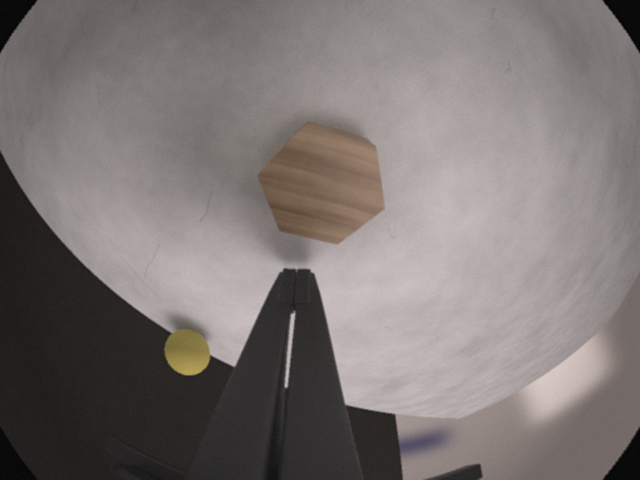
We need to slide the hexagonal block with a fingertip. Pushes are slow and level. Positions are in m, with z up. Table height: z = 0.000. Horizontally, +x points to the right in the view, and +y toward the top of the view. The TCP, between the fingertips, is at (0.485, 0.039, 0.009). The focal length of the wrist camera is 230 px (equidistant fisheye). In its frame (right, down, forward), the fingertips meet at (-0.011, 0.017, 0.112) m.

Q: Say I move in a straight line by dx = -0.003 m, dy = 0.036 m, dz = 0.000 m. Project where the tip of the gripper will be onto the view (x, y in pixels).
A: (284, 210)

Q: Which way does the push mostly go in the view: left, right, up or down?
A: up

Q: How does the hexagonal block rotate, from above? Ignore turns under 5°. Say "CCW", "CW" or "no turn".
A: CW

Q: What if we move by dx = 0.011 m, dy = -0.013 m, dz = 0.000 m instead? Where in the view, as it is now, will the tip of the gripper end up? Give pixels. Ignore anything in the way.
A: (320, 292)
